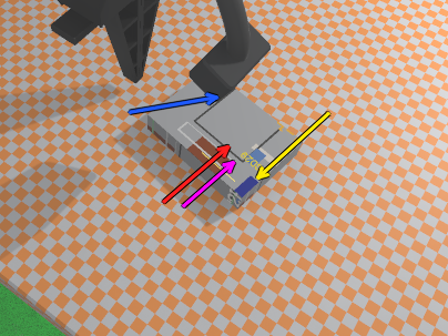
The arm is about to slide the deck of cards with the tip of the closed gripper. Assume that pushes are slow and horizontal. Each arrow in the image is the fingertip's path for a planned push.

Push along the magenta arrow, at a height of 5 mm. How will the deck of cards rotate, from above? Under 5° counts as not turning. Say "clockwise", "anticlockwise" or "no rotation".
anticlockwise
